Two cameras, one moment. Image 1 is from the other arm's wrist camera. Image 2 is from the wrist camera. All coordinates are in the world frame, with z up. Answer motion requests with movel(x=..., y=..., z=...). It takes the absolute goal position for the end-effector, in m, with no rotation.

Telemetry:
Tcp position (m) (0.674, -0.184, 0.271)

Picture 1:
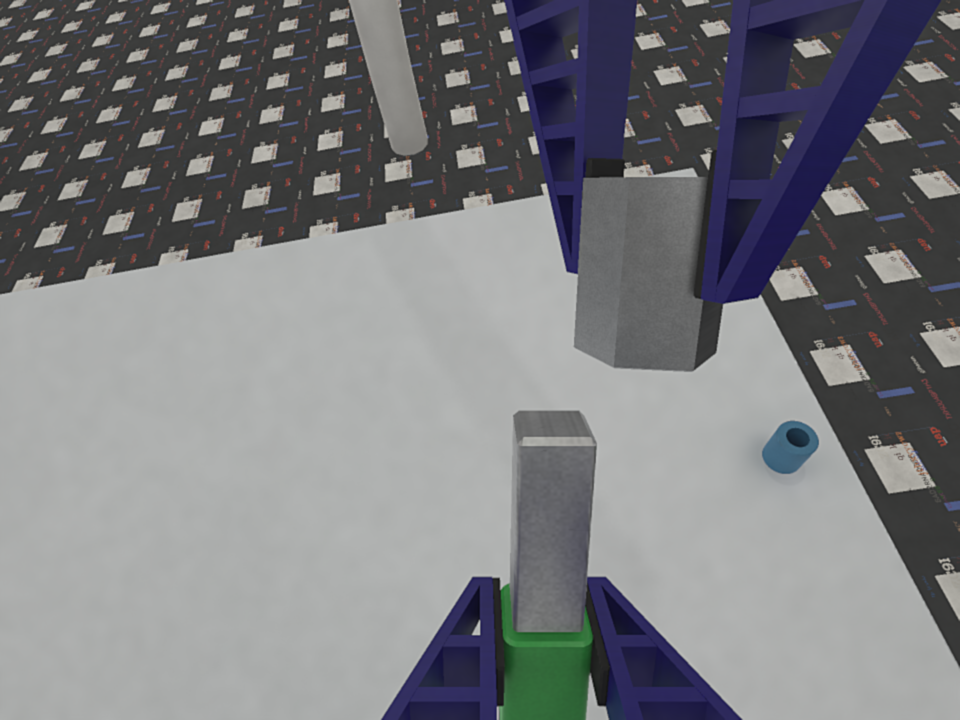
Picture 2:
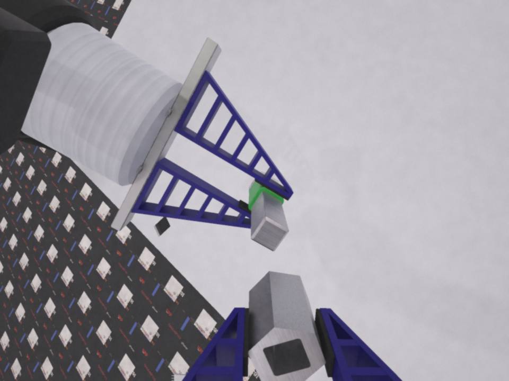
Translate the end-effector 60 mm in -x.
movel(x=0.614, y=-0.184, z=0.271)
